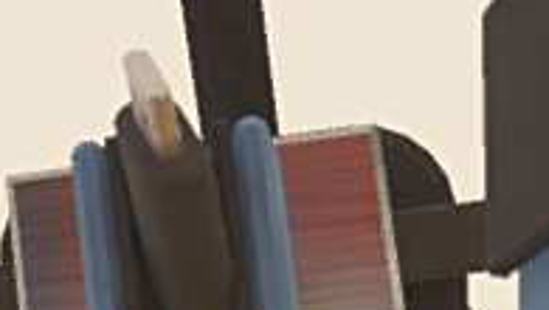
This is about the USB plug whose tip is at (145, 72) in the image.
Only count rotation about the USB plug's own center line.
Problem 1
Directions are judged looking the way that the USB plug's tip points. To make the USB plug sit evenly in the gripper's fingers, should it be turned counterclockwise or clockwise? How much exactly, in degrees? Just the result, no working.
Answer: 18 deg counterclockwise
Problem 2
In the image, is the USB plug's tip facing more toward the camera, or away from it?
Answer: toward
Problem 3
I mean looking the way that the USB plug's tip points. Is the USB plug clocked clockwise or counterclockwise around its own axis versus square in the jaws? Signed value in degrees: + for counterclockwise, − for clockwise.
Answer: -18
